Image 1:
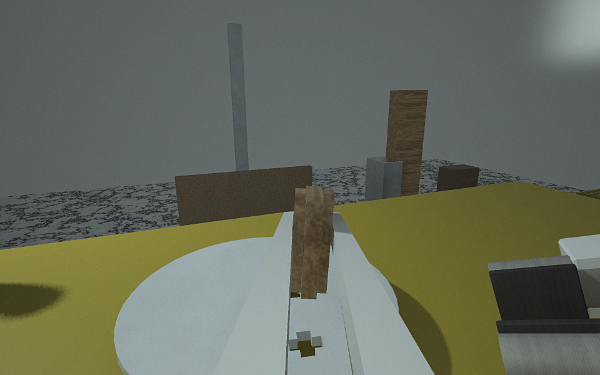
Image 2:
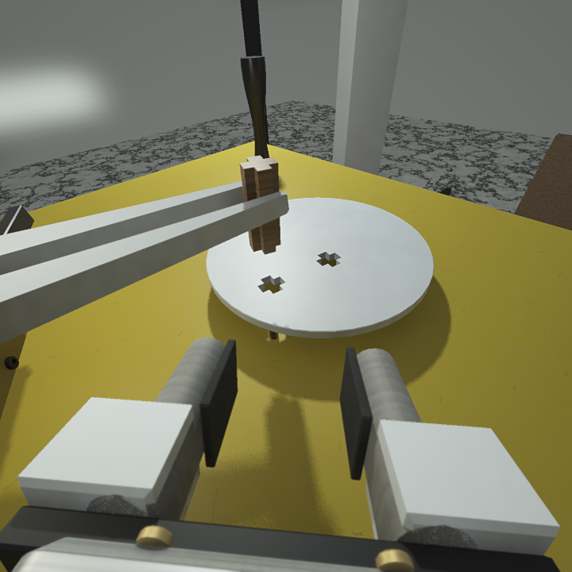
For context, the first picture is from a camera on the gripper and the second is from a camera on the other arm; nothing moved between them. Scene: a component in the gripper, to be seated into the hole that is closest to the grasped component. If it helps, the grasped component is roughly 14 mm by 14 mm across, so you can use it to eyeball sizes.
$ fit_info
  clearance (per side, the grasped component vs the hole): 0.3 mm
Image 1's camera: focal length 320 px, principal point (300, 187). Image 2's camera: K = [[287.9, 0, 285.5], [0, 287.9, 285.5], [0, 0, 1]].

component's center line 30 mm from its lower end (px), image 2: (260, 186)
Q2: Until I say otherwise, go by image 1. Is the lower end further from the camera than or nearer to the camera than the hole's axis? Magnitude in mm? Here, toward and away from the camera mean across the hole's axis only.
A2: nearer, 1 mm
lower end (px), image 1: (308, 288)
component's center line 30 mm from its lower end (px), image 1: (312, 216)
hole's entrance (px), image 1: (306, 343)
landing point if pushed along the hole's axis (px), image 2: (269, 285)
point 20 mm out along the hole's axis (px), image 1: (305, 301)
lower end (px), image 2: (265, 245)
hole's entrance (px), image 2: (271, 284)
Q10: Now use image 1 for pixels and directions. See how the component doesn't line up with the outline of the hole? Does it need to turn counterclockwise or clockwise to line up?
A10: counterclockwise
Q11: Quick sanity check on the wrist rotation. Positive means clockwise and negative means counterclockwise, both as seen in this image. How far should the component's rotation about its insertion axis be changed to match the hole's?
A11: -9°
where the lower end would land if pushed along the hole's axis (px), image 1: (308, 345)
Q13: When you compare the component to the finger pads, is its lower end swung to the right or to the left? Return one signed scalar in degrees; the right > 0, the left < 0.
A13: -2
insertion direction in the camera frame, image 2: [0.04, 0.74, 0.67]
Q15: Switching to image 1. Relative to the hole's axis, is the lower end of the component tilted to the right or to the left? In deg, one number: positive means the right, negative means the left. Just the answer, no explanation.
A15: -3
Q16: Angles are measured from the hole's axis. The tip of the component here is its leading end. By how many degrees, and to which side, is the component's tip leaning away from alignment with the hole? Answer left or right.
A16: 3 degrees, left
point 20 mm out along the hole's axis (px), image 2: (268, 254)
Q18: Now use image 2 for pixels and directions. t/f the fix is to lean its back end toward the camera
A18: false
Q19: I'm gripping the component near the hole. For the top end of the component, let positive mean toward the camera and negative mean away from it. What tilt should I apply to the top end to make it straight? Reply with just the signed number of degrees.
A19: -3
